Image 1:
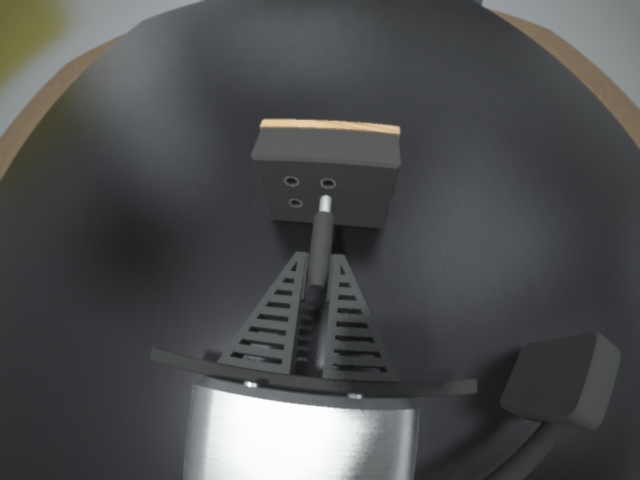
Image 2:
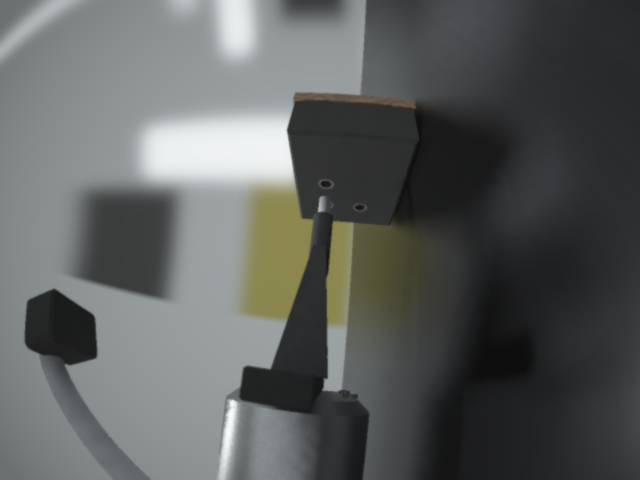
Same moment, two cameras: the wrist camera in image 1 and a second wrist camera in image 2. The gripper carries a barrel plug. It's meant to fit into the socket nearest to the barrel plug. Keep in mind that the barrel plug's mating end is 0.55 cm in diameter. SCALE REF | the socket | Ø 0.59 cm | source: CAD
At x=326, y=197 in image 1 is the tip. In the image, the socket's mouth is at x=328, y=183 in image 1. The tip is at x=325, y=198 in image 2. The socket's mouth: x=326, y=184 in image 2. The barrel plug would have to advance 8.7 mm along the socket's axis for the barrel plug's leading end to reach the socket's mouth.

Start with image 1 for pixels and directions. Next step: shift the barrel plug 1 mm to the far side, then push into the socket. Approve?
No. That move goes the wrong way. Shift the barrel plug 1 mm to the near side. Then slide it straight in.
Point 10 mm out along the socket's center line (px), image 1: x=325, y=199
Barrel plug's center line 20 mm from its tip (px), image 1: x=322, y=233
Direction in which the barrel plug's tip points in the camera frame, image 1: [0.09, -0.88, 0.47]
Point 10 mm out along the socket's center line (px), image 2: x=324, y=200
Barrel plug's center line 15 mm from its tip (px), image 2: x=322, y=224
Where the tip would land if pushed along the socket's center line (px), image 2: x=327, y=184
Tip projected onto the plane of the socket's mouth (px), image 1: x=327, y=184
